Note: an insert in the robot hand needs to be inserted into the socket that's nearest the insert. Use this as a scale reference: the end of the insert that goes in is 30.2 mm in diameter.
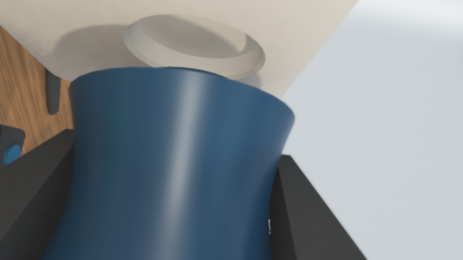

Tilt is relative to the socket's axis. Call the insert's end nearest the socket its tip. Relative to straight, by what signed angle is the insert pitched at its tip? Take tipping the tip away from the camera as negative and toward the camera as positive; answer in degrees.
-2°

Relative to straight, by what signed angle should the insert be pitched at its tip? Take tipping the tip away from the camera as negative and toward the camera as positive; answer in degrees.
+2°

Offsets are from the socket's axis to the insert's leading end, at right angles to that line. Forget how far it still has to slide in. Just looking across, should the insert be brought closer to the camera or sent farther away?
closer

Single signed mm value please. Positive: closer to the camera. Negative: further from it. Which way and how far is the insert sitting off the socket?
-10.5
